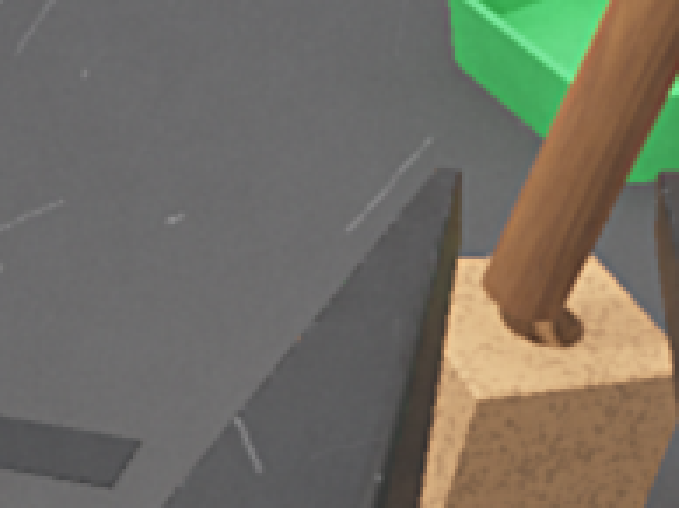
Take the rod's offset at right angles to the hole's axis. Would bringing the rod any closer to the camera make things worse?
Yes
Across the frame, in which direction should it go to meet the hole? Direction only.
right
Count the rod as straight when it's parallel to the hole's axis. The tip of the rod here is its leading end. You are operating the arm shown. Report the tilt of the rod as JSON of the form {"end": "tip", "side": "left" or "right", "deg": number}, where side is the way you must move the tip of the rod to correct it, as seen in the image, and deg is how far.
{"end": "tip", "side": "right", "deg": 7}
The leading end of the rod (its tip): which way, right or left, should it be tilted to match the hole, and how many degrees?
Right, 7°
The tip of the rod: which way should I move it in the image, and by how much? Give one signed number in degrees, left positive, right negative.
-7°
